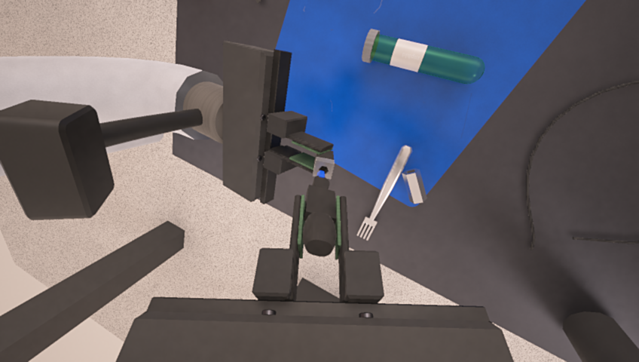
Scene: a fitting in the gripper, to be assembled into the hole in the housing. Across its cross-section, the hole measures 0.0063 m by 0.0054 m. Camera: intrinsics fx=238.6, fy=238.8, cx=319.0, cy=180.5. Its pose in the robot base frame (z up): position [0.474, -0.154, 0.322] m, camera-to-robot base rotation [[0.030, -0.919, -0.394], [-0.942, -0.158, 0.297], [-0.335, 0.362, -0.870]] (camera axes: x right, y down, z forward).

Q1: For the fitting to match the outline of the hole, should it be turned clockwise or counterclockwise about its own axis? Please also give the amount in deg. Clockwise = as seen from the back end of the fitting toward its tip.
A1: Unclear from this view: somewhere between 5 deg clockwise and 27 deg counterclockwise. A closer look or another angle would help.
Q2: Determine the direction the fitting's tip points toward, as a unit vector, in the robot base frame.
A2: [0.09, 0.32, -0.94]
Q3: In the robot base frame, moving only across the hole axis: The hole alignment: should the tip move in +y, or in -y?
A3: -y
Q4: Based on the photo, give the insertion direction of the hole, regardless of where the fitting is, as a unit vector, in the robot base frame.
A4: [0.09, 0.32, -0.94]
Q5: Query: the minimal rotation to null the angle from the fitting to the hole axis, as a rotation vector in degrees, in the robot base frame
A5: [0, 0, 0]
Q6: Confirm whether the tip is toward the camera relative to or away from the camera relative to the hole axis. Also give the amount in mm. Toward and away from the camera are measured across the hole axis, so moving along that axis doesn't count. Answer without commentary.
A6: Away, 2 mm
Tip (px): [321, 173]
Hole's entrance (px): [323, 170]
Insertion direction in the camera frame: [0.02, -0.48, 0.88]
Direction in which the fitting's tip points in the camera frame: [0.02, -0.48, 0.88]
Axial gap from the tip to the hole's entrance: 2 mm
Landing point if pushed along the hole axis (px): [321, 172]
